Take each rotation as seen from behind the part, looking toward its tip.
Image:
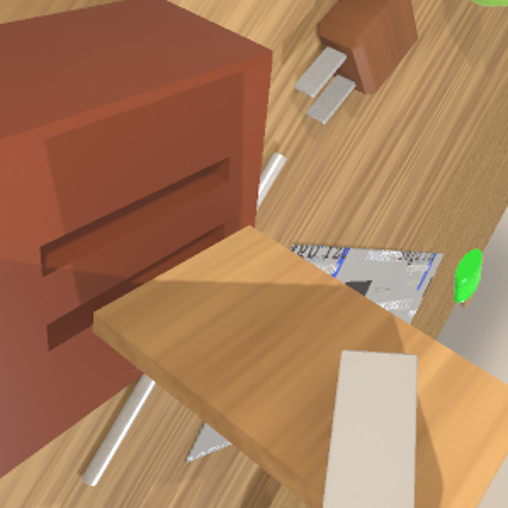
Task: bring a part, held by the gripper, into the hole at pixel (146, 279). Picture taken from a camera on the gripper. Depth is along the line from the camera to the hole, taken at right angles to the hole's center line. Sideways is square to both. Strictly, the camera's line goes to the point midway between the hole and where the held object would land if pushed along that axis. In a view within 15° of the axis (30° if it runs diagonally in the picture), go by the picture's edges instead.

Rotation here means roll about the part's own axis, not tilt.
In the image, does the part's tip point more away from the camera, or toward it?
Away
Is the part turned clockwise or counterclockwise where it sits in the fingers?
Clockwise
